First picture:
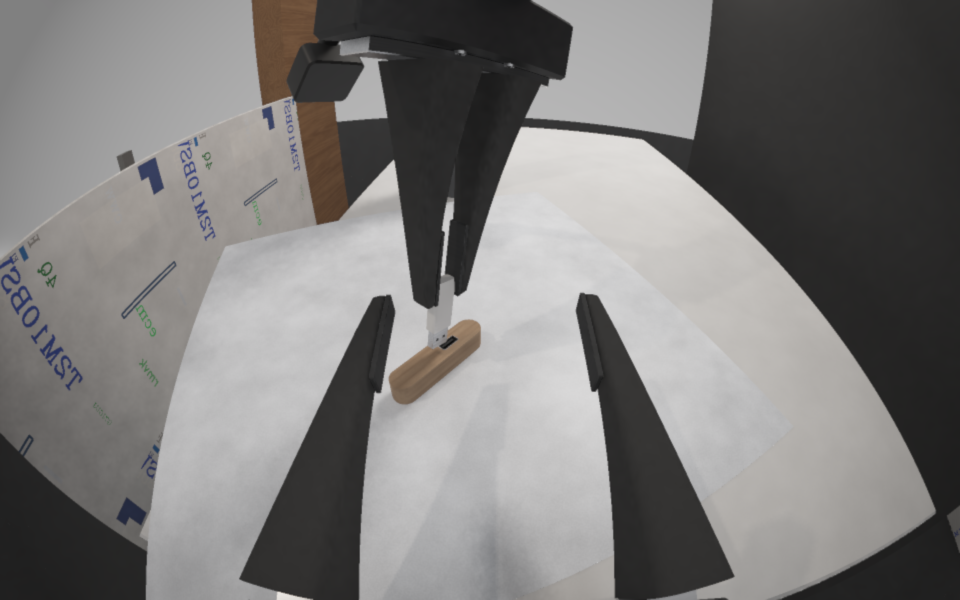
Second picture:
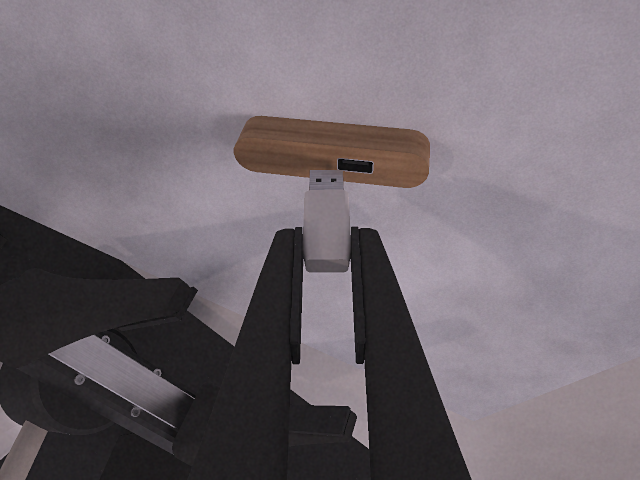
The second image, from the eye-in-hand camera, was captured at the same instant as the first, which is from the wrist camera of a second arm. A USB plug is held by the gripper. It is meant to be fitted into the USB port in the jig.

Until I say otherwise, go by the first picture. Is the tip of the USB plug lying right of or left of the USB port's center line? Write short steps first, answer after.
Leading end at [437, 343], USB port at [448, 342]
Gap along the axis ≈ 6.2 mm
Pushed straight in, it lands at [437, 351]
Its miss has a component of 11.3 px left
Scale that way ≈ 1.65 px/mm
Offset = 11.3 / 1.65 = 6.8 mm
=> left
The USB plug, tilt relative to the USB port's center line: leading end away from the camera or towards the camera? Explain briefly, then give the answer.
Leading end at [437, 343]
30 mm back along its center line: [440, 299]
If it were straight, that would be at [433, 303]
The difference has a component of 3.8 px away from the camera
At about 1.12 px/mm, that's 3.8 / 1.12 = 3.4 mm
Its rear end leans asin(3.4 / 30) = 7° that way, so its leading end points towards the camera
=> towards
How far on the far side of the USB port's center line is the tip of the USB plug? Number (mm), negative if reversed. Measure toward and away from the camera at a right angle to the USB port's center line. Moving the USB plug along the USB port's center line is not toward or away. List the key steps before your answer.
The first picture: leading end at [437, 343], USB port at [448, 342]
The second picture: leading end at [326, 174], USB port at [355, 165]
Let g be the gap along the axis, d the offset away from the first picture's camera, and s the offset to the right in the first picture
s ≈ -6.9 mm
In the first picture it looks -0.3 mm out along the axis: 0.73 g + 0.69 d + 0.01 s = -0.3
In the second picture it looks 5.0 mm out along the axis: 0.63 g - 0.63 d + 0.46 s = 5.0
Solving: g = 6.1 mm, d = -6.8 mm
=> -6.8
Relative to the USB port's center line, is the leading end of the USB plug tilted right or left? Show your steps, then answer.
Leading end at [437, 343]
30 mm back along its center line: [440, 299]
If it were straight, that would be at [433, 303]
The difference has a component of 7.4 px right
At about 1.84 px/mm, that's 7.4 / 1.84 = 4.0 mm
Its rear end leans asin(4.0 / 30) = 8° that way, so its leading end points left
=> left
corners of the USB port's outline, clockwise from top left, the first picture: [438, 346], [452, 335], [458, 339], [444, 350]
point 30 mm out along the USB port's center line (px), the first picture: [446, 303]
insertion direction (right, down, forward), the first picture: [-0.01, 0.79, 0.61]
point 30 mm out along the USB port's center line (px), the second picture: [343, 223]
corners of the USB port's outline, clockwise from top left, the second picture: [338, 158], [372, 161], [372, 173], [337, 169]
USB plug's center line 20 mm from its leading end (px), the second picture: [326, 213]
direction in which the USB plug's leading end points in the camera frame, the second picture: [0.00, -0.74, 0.67]
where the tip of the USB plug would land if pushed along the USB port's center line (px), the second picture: [329, 163]
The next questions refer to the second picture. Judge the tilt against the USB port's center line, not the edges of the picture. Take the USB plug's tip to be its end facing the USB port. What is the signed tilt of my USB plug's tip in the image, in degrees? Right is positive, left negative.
-10°
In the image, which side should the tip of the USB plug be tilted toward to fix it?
Right
